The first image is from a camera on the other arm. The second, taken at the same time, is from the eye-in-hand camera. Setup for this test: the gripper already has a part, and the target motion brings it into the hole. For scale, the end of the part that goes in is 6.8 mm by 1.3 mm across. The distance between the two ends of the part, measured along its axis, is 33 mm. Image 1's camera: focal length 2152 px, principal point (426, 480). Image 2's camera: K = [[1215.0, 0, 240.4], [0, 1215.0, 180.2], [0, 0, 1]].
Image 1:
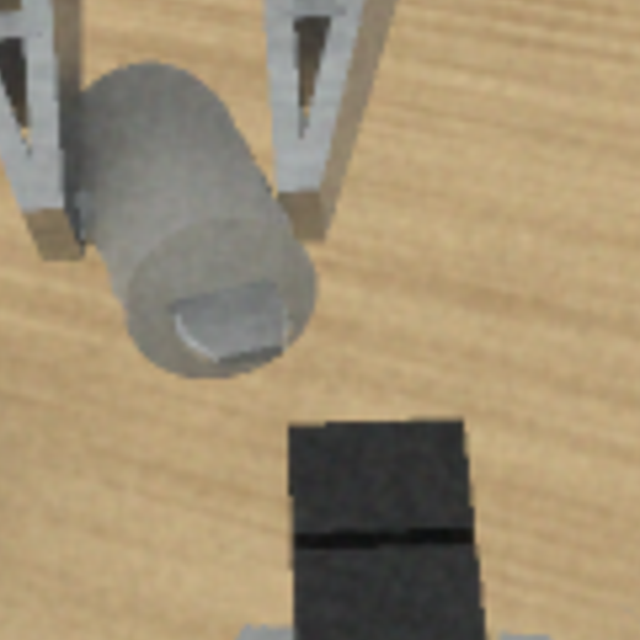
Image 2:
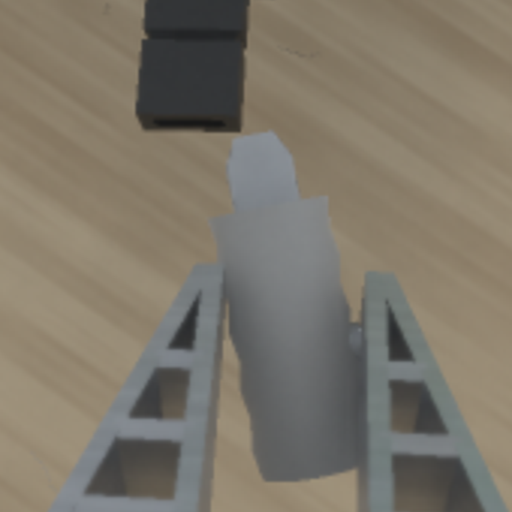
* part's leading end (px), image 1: (248, 356)
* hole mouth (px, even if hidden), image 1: (375, 449)
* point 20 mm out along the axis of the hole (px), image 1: (359, 220)
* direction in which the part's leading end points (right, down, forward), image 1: [0.29, 0.53, -0.80]
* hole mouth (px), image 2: (189, 123)
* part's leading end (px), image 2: (253, 134)
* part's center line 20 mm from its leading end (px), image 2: (292, 333)
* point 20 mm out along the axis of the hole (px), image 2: (174, 311)
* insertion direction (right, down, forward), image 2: [0.06, -0.95, 0.30]
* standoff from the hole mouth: 3.0 mm
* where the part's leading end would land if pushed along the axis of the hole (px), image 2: (255, 106)
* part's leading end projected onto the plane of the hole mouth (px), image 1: (249, 394)
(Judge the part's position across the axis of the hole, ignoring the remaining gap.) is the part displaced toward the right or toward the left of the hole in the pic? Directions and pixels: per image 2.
toward the right
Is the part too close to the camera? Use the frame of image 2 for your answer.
Yes.
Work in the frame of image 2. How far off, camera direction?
6.2 mm too close to the camera.
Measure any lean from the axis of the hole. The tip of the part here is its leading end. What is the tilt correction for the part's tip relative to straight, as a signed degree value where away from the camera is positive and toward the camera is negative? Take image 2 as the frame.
+14.7°
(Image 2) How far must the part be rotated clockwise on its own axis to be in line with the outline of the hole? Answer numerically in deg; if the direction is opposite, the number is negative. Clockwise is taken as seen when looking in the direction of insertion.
-3.7
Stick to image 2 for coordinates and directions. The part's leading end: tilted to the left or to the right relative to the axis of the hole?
left
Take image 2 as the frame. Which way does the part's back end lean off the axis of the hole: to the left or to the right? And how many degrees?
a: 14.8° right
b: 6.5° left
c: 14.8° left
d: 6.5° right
a
